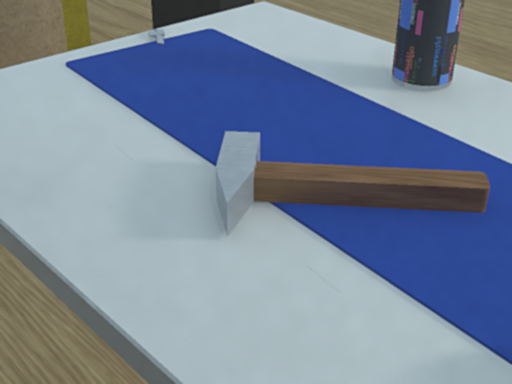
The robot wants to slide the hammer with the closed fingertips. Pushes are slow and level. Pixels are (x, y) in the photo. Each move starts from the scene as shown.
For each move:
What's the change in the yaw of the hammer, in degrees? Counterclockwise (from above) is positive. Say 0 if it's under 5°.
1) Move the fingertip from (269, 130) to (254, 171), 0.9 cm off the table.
0
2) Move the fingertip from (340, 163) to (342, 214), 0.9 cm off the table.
-37
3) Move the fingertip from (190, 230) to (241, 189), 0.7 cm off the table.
19
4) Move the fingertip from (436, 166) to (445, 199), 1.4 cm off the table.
-13
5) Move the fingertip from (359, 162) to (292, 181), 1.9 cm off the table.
-30
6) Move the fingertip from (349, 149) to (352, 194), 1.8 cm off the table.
-25
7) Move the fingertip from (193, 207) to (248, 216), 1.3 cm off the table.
19
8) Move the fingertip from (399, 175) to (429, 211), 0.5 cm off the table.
-16
